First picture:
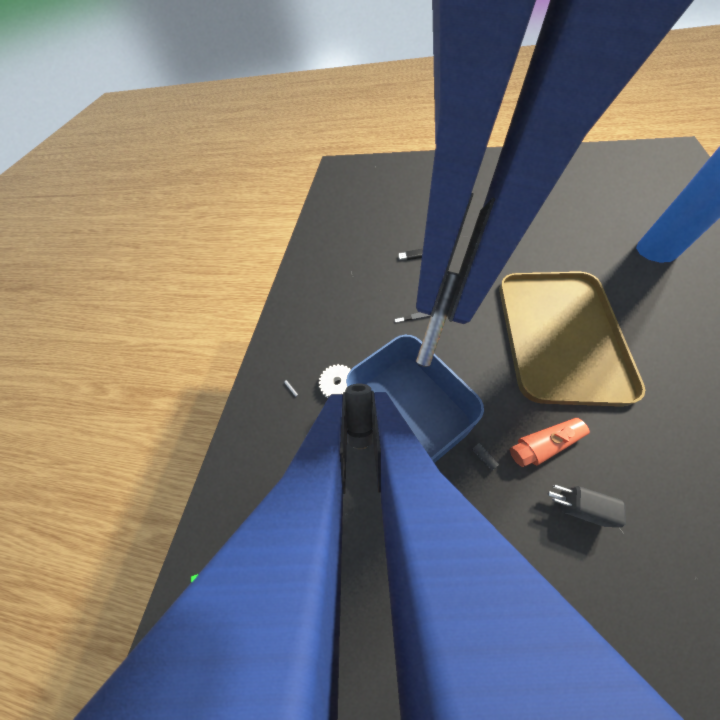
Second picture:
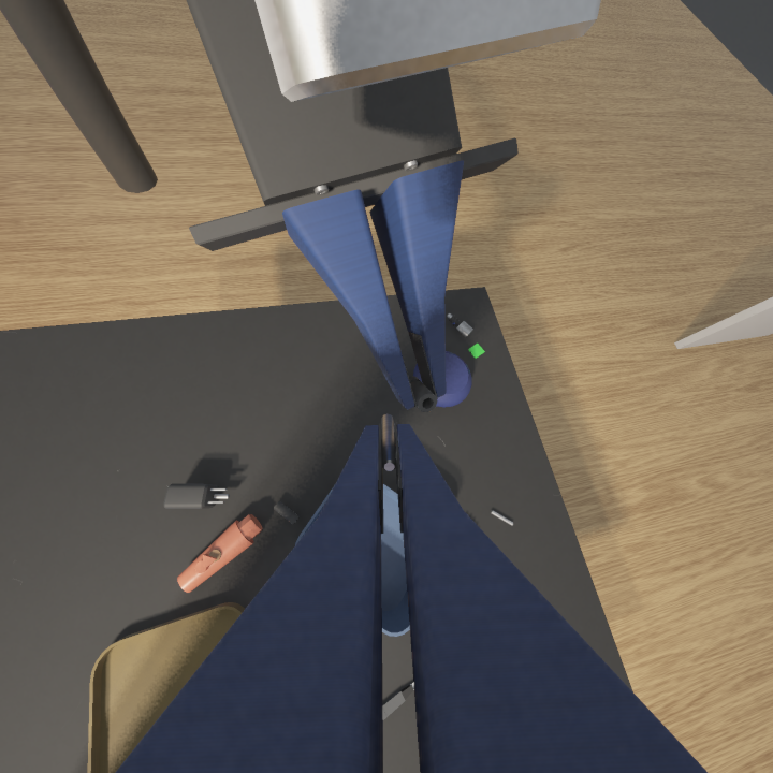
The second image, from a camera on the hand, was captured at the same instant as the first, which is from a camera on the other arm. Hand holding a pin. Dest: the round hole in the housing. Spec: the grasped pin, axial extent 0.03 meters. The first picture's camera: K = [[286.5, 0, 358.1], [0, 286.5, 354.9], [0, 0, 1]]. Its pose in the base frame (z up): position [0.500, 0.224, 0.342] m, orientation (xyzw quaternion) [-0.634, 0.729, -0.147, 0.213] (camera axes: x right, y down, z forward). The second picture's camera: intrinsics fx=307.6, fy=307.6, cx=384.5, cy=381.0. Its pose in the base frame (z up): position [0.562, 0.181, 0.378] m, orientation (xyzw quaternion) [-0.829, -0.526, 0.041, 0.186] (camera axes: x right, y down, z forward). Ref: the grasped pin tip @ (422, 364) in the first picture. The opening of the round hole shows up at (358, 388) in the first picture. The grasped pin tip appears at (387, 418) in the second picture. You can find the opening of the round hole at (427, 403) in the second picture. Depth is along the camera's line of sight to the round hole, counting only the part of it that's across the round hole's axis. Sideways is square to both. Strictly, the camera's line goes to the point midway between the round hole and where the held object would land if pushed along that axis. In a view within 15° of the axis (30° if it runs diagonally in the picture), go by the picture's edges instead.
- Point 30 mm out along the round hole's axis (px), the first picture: (355, 305)
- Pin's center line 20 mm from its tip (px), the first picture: (442, 305)
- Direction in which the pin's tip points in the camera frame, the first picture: [-0.23, 0.91, 0.34]
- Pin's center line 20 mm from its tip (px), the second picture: (388, 447)
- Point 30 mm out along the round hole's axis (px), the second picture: (460, 439)
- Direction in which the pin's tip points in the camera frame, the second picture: [-0.01, -0.41, 0.91]
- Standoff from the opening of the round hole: 11 mm
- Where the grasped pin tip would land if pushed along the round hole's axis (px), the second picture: (380, 405)
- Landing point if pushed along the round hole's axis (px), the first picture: (421, 395)
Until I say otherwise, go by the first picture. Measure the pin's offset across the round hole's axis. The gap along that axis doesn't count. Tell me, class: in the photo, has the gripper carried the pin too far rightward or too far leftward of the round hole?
It has carried it too far rightward.
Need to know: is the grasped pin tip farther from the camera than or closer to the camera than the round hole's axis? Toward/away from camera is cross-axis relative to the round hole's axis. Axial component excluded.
Closer
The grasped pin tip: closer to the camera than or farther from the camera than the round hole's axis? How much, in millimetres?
6 mm closer
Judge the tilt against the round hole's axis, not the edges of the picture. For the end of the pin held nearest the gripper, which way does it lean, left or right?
right
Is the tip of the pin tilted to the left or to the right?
The tip is tilted to the left.
